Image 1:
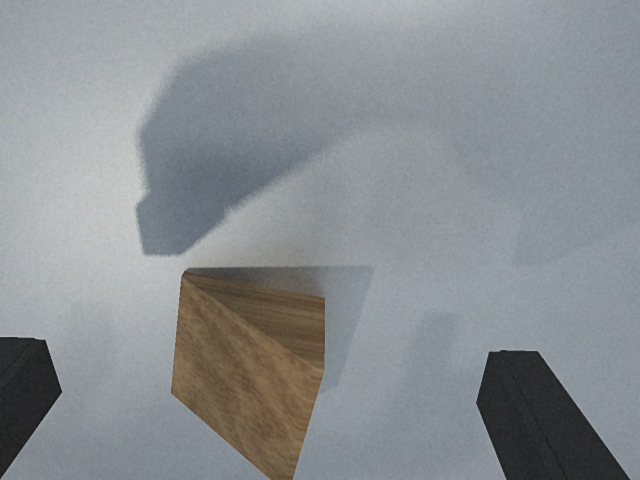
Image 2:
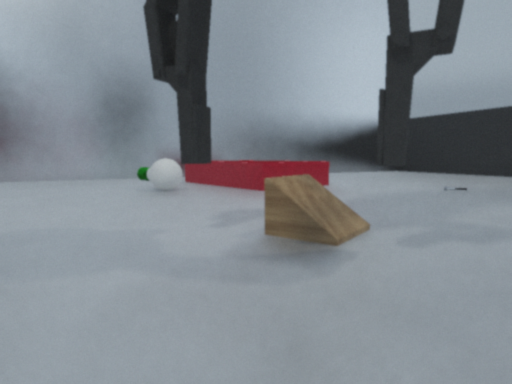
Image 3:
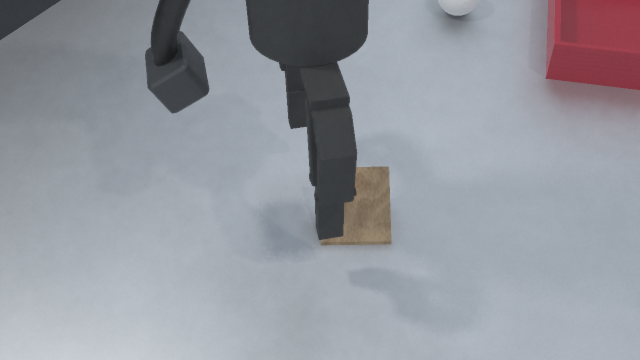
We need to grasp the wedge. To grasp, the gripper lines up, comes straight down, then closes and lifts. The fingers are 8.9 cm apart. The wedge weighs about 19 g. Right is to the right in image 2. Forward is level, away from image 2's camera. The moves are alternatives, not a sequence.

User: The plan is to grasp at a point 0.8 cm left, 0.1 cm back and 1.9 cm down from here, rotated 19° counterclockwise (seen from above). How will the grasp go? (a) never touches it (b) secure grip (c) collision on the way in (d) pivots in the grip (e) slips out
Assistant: e

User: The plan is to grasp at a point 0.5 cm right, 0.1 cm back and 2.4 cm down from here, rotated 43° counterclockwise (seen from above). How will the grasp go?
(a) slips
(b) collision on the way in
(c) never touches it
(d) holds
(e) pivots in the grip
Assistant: a

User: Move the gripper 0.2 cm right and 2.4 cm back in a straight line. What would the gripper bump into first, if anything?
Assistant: Nothing
